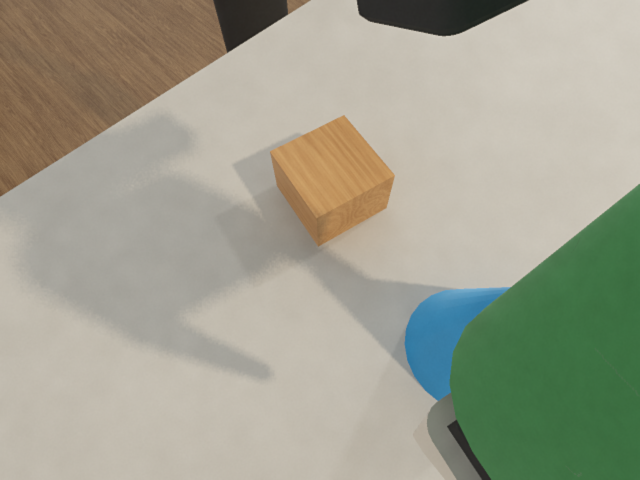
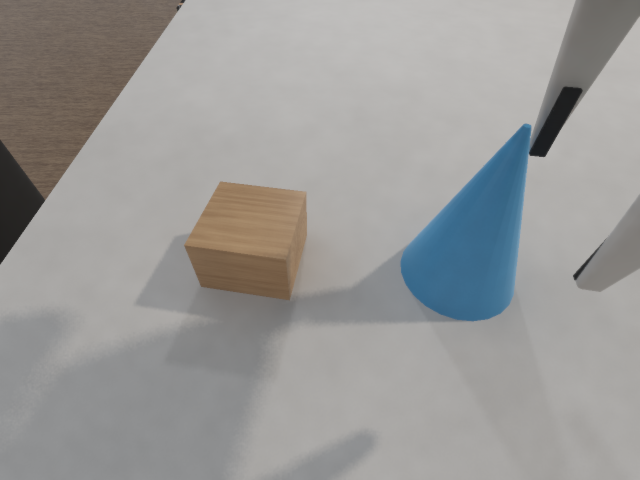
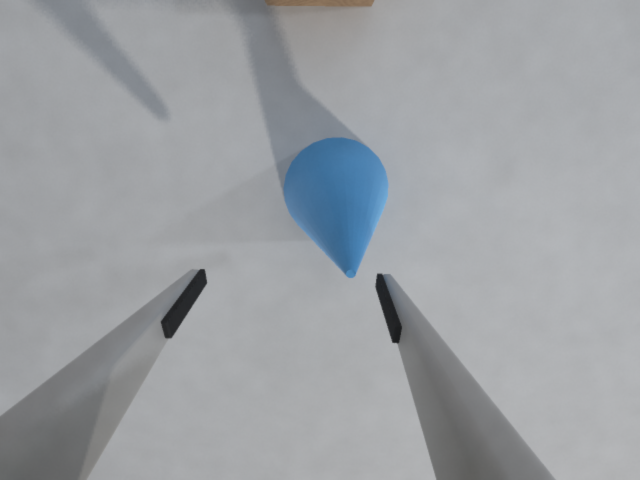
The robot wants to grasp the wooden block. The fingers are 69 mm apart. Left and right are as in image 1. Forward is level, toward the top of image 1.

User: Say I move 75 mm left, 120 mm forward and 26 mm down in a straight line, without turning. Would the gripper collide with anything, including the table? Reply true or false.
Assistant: false
